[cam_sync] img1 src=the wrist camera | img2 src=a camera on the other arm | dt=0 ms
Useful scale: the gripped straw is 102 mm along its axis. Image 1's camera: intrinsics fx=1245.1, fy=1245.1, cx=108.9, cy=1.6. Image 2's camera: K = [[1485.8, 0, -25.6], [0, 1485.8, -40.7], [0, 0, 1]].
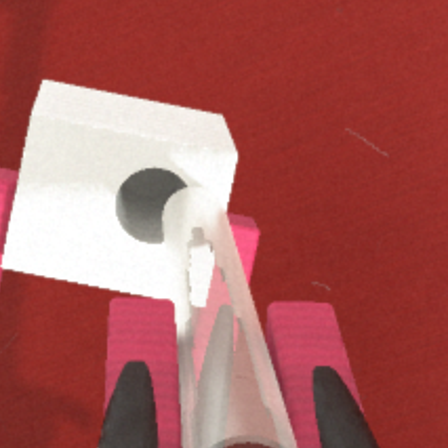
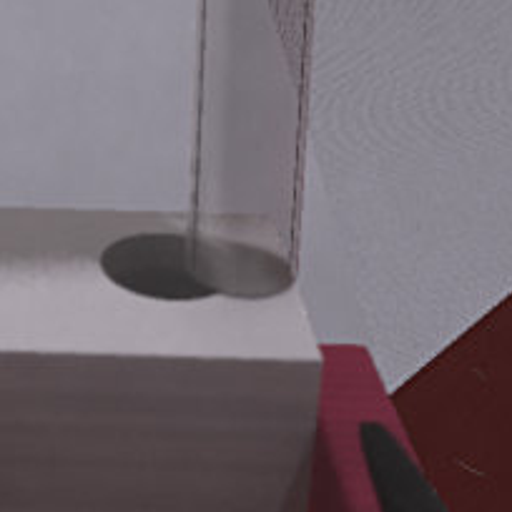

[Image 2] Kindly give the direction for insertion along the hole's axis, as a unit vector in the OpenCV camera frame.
[-0.02, 0.95, 0.31]
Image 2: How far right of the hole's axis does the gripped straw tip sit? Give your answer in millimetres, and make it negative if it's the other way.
7.2
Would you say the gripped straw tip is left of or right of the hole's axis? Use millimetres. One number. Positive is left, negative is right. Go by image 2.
-7.2
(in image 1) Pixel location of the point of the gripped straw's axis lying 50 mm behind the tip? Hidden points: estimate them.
(212, 310)
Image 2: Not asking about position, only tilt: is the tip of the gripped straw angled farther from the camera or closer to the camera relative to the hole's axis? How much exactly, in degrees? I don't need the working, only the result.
closer, 2°
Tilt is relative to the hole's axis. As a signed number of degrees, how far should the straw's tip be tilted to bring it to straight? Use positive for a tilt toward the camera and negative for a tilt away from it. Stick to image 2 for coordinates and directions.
-2°
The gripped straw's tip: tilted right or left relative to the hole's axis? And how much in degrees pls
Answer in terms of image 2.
right, 2°
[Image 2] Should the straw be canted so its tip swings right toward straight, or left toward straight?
Left
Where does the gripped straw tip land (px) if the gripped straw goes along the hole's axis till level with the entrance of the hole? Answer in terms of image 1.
(194, 217)
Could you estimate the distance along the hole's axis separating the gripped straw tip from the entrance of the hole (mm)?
0.4 mm
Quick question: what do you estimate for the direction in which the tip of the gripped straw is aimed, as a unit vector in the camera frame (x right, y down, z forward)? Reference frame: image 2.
[0.00, 0.96, 0.27]
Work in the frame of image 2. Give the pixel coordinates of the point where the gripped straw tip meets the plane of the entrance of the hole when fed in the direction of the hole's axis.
(241, 270)
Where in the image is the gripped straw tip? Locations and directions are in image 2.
(241, 267)
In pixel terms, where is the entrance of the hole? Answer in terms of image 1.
(154, 206)
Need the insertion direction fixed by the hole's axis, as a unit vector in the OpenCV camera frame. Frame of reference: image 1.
[0.01, -0.12, 0.99]
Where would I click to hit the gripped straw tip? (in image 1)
(194, 218)
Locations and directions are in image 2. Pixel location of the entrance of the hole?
(167, 265)
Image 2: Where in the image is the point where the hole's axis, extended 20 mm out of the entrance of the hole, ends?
(180, 79)
